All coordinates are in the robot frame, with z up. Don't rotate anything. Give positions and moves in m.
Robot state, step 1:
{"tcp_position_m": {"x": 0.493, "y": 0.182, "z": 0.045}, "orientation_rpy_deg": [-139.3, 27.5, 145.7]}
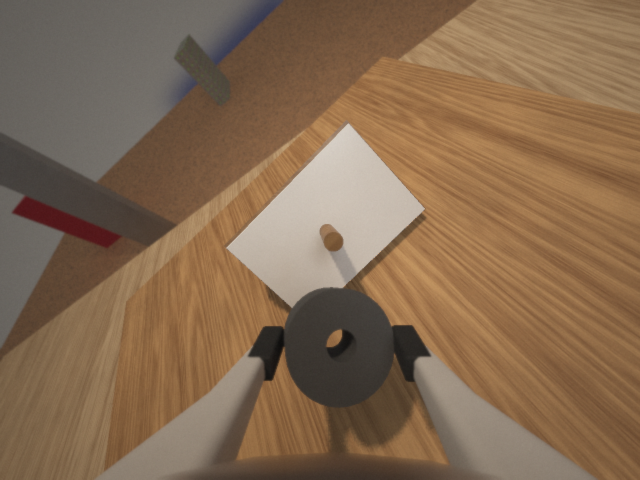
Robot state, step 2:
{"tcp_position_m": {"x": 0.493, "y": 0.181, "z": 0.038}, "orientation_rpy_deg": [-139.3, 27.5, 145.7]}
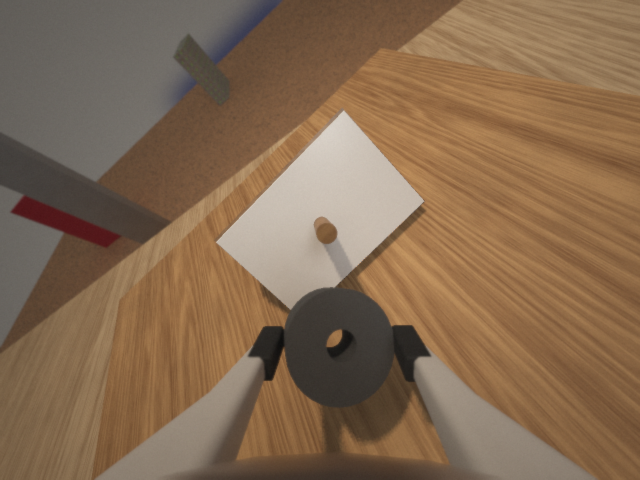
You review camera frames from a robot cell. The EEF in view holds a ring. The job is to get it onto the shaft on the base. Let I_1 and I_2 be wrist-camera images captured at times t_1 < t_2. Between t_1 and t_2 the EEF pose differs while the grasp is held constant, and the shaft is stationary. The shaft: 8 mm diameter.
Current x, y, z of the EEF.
{"x": 0.493, "y": 0.181, "z": 0.038}
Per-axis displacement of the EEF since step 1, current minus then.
{"x": 0.000, "y": -0.001, "z": -0.007}
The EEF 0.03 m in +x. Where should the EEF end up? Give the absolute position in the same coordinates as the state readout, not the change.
{"x": 0.523, "y": 0.181, "z": 0.038}
